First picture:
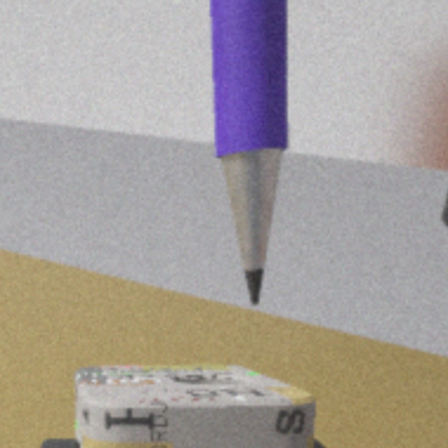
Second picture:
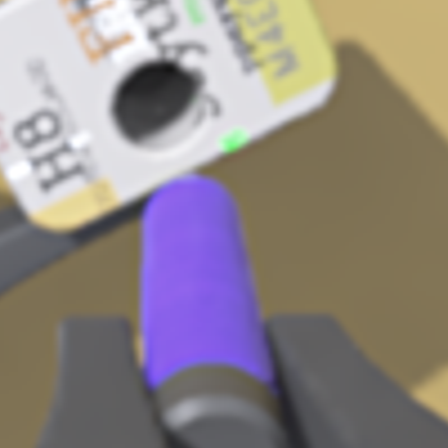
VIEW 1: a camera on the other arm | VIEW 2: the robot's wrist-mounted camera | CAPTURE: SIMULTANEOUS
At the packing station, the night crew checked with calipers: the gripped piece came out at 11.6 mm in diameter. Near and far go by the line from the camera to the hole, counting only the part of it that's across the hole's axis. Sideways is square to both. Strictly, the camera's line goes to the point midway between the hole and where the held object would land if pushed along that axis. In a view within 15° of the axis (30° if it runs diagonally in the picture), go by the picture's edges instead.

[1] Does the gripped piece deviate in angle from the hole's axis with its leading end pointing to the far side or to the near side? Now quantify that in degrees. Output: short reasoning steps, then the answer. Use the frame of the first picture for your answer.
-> If it were straight, the gripped piece would be seen about 89° from end-on
It's seen about 84° from end-on
Its tail end leans 89 - 84 = 5° to the near side, so its leading end points to the far side
So: 5° to the far side
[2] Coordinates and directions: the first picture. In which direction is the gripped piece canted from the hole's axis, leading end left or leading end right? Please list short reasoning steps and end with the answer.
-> Leading end at (254, 305)
30 mm back along its center line: (250, 117)
If it were straight, that would be at (262, 119)
The difference has a component of 12.7 px left
At about 6.31 px/mm, that's 12.7 / 6.31 = 2.0 mm
Its tail end leans asin(2.0 / 30) = 4° that way, so its leading end points right
So: Right
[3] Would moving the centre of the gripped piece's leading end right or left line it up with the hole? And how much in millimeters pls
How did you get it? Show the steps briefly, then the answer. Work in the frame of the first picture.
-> Leading end at (254, 305), hole at (212, 379)
Gap along the axis ≈ 12.9 mm
Pushed straight in, it lands at (251, 378)
Its miss has a component of 38.9 px right
Scale that way ≈ 5.72 px/mm
Offset = 38.9 / 5.72 = 6.8 mm
So: 6.8 mm left
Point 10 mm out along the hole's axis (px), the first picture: (214, 322)
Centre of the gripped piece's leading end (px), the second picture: (187, 174)
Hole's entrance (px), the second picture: (159, 108)
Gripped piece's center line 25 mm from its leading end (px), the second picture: (192, 223)
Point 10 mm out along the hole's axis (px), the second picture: (167, 125)
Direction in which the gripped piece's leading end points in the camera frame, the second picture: [0.09, -0.35, 0.93]
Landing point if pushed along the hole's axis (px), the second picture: (176, 149)
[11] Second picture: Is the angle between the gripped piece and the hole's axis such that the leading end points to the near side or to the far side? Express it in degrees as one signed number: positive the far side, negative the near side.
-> 5
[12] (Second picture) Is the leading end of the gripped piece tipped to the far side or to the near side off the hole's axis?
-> Far side
